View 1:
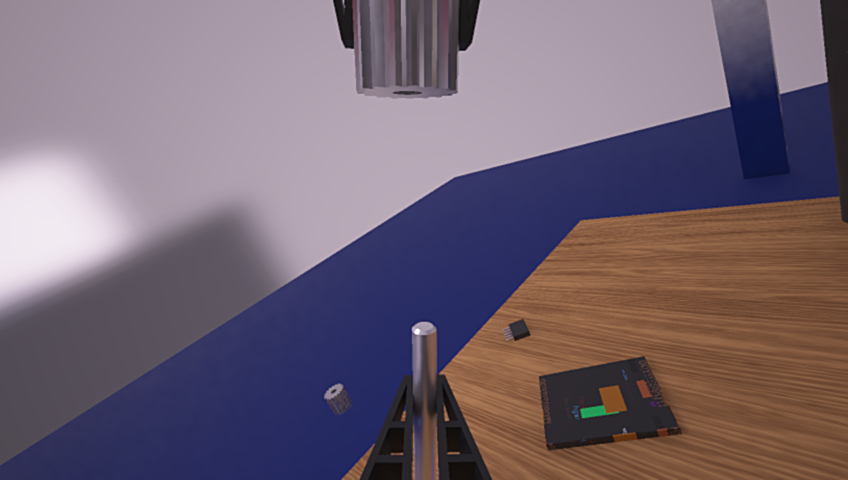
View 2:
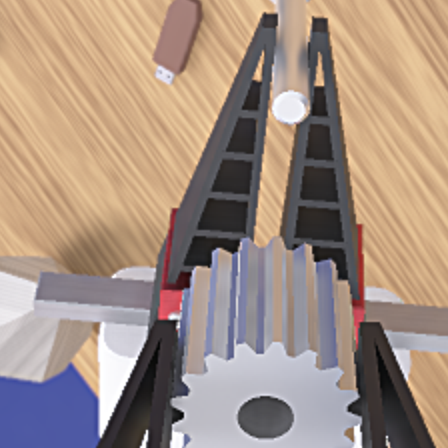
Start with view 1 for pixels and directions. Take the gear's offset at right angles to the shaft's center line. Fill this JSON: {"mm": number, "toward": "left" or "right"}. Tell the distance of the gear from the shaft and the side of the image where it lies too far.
{"mm": 3.5, "toward": "left"}
